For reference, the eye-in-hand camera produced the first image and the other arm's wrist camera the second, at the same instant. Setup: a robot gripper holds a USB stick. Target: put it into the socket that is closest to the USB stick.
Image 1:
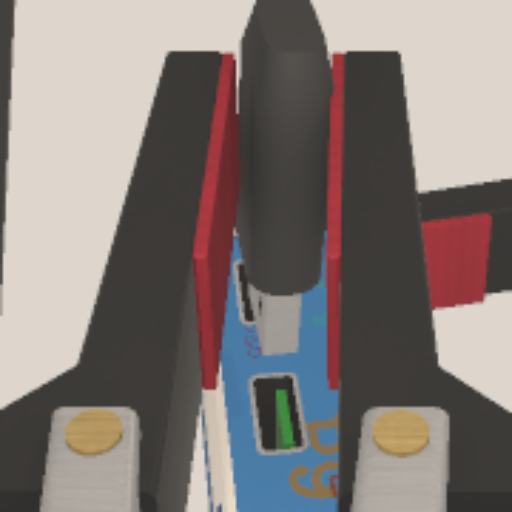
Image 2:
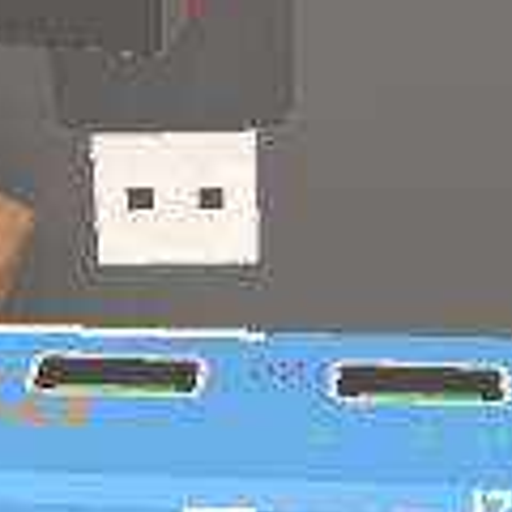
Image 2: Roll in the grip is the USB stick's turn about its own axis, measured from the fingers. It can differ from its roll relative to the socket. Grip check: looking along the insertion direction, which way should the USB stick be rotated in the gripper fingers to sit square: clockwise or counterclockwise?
Clockwise
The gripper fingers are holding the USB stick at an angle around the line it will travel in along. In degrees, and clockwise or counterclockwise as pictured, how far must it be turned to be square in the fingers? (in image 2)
12 degrees, clockwise
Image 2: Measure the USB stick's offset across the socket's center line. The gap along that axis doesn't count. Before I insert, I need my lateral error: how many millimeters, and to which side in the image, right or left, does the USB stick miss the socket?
5.0 mm, right
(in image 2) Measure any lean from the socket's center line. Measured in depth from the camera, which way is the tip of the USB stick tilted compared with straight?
Away from the camera
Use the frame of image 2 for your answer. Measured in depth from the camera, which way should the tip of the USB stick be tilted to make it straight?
Toward the camera
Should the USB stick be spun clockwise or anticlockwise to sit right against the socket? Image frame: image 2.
clockwise
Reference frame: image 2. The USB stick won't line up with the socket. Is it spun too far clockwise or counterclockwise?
It's spun 3° too far counterclockwise.
